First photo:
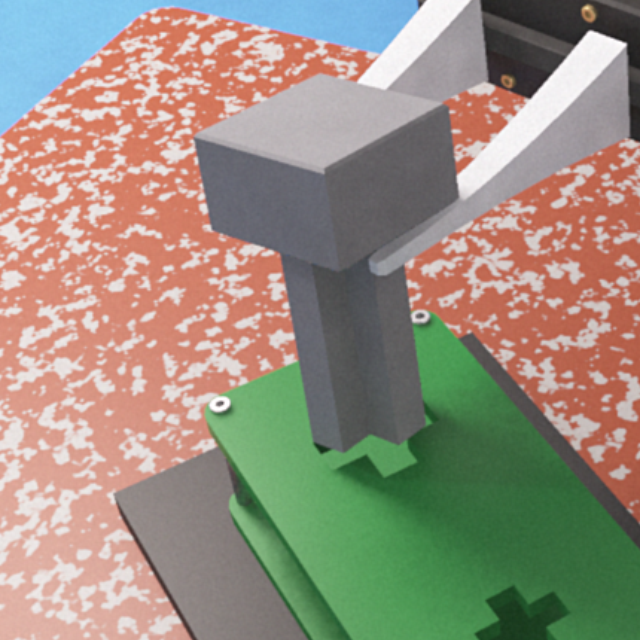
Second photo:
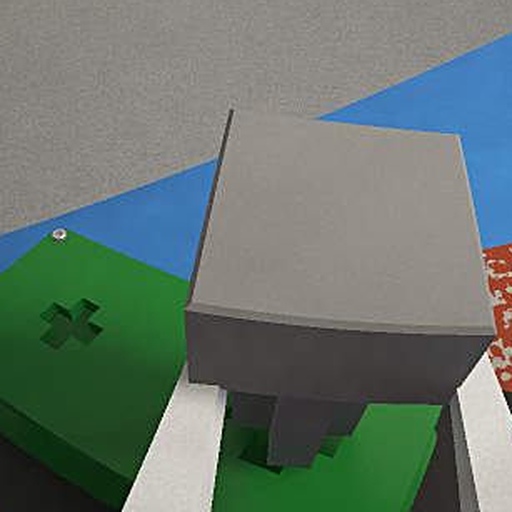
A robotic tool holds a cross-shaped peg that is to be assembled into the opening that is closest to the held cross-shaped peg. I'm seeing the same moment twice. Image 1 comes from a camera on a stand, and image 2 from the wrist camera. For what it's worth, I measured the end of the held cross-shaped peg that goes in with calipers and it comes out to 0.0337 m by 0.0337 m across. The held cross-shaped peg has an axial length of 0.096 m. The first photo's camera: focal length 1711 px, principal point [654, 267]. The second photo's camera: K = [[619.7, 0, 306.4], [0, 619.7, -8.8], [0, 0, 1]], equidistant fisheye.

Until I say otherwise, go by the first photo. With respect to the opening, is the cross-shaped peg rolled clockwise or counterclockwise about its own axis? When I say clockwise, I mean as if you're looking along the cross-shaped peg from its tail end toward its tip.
Counterclockwise

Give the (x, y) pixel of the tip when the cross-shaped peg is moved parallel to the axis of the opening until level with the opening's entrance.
[370, 429]

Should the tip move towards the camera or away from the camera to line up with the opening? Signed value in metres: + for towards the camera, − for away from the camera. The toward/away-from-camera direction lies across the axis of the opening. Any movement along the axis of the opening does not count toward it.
0.001

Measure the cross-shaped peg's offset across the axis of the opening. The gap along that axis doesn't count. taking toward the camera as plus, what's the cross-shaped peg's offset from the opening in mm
-1 mm

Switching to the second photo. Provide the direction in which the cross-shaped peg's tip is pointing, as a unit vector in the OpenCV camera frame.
[-0.12, 0.87, 0.48]

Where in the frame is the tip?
[292, 415]

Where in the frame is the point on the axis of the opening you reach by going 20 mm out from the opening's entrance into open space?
[282, 385]

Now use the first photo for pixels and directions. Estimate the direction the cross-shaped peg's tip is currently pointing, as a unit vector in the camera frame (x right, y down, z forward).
[0.05, 0.88, 0.48]

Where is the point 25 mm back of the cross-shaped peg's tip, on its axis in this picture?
[357, 347]

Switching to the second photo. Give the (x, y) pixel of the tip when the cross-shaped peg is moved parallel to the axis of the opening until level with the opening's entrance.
[292, 421]

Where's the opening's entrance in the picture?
[286, 421]

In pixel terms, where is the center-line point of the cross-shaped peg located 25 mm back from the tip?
[301, 381]

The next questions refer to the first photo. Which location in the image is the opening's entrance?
[376, 431]

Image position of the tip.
[369, 421]

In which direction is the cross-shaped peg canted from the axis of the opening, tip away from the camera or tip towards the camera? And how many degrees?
12.6° towards

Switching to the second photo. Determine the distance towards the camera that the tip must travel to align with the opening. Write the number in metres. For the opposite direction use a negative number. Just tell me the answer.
0.000
